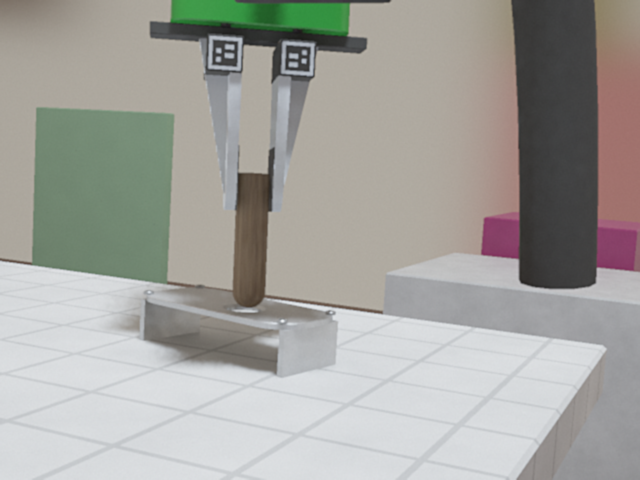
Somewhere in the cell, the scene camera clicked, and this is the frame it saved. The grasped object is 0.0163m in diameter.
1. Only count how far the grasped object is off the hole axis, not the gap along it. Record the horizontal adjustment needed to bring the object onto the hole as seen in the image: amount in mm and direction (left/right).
1.8 mm left
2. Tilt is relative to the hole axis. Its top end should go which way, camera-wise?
Toward the camera.
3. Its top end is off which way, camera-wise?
Away from the camera.
